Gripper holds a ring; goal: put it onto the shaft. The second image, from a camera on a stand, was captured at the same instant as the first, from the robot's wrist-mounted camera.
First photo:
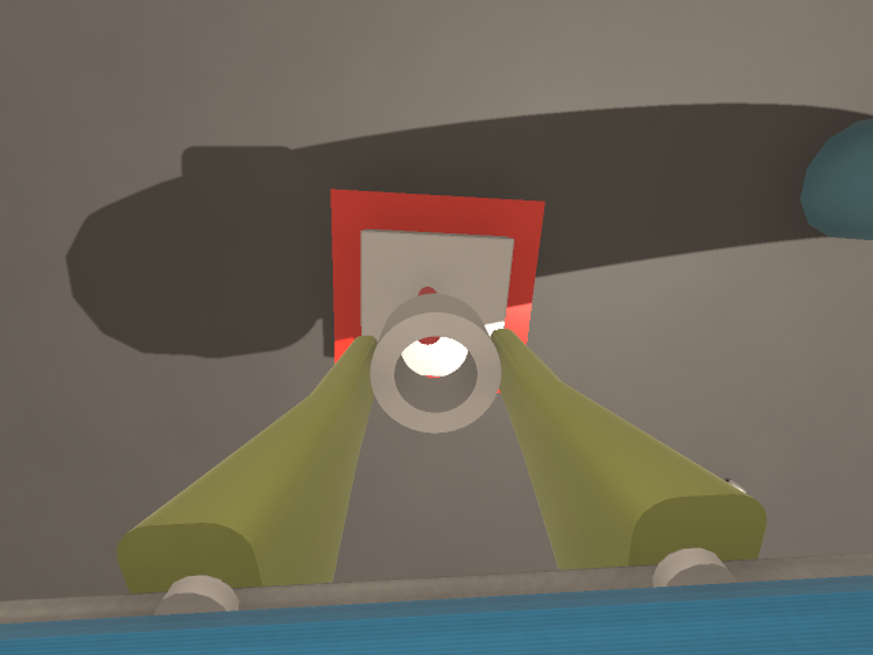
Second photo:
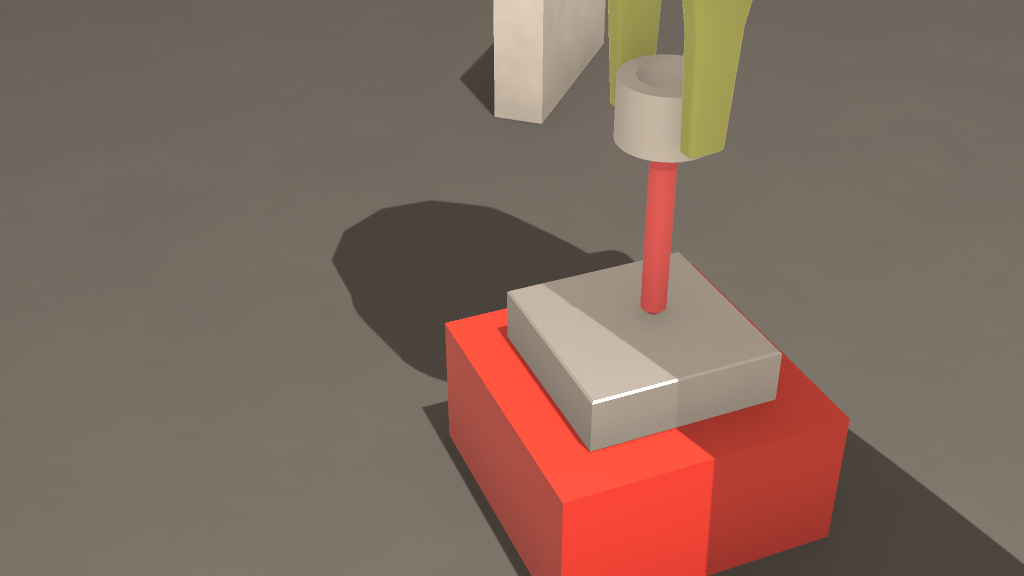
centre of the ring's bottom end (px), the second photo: (665, 139)
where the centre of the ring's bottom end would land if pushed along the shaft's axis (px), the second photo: (663, 162)
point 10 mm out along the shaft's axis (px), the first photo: (427, 344)
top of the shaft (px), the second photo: (663, 159)
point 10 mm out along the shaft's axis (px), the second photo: (665, 130)
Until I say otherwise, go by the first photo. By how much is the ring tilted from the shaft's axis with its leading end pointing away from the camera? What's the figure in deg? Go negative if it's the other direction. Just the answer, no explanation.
0
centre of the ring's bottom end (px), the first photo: (434, 346)
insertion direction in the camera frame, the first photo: [-0.02, -0.29, 0.96]
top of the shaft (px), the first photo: (427, 333)
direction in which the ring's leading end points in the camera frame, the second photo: [0.00, 0.83, 0.55]
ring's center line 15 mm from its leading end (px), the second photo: (668, 93)
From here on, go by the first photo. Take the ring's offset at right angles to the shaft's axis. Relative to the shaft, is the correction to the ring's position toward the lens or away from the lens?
Toward the lens
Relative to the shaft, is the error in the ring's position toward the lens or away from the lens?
Away from the lens
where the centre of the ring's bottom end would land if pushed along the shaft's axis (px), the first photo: (433, 337)
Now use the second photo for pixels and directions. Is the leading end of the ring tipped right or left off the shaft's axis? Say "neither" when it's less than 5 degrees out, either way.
neither
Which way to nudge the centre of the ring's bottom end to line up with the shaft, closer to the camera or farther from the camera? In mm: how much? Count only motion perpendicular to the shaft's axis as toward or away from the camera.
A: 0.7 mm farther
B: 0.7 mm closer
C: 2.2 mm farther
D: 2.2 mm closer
C
